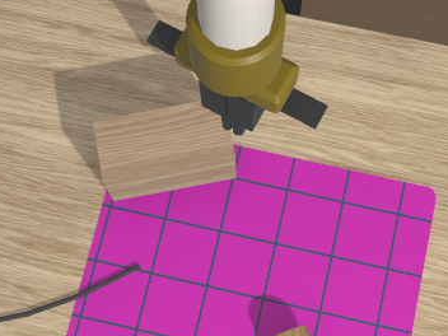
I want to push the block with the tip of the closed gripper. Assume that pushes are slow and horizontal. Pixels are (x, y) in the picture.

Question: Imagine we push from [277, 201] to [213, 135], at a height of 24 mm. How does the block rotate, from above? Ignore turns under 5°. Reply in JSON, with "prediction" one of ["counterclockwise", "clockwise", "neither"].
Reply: {"prediction": "counterclockwise"}
